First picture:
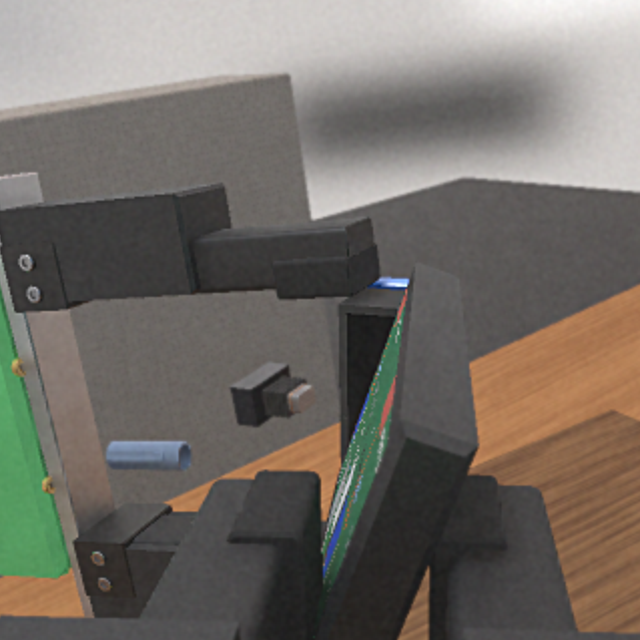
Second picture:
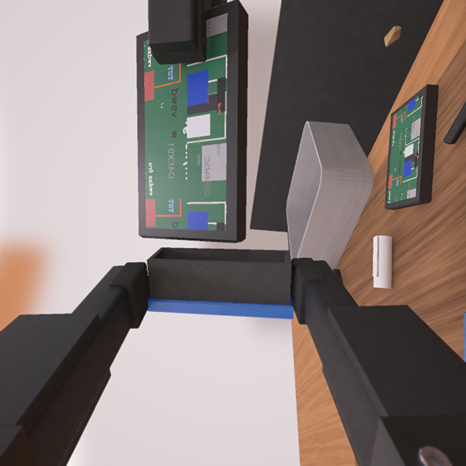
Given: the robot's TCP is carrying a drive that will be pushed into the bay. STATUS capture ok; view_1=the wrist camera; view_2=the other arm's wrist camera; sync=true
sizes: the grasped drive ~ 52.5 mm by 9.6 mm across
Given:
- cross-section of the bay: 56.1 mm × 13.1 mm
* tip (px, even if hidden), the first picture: [395, 378]
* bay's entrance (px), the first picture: [374, 432]
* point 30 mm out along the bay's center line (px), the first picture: [334, 485]
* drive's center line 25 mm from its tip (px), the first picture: [390, 418]
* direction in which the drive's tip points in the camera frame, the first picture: [0.03, -0.34, 0.94]
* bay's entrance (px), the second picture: [220, 255]
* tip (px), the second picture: [189, 239]
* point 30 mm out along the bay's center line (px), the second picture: [217, 185]
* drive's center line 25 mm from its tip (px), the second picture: [189, 184]
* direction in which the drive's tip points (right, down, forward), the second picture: [-0.01, 1.00, 0.06]
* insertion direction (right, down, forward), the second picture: [0.02, 0.96, 0.27]
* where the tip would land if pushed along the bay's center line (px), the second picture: [189, 249]
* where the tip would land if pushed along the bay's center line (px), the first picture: [401, 372]
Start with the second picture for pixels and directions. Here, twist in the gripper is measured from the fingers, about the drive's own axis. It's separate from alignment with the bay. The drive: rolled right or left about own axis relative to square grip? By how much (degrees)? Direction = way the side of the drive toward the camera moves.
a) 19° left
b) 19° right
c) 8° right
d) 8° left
a
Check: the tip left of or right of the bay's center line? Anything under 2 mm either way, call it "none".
left
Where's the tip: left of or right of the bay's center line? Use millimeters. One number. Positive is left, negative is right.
13
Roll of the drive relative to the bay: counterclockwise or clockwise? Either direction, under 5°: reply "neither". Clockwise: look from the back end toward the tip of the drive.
clockwise
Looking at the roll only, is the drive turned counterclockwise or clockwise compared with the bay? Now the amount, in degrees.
19° clockwise
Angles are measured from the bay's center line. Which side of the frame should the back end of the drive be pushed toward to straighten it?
Left
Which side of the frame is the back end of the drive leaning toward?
Right
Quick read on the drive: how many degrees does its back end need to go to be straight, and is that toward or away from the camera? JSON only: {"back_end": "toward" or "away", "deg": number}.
{"back_end": "toward", "deg": 12}
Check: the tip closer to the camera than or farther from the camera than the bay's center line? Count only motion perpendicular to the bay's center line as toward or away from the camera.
farther
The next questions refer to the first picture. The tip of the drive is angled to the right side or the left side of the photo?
It is angled to the left side.
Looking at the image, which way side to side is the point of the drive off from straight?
Left
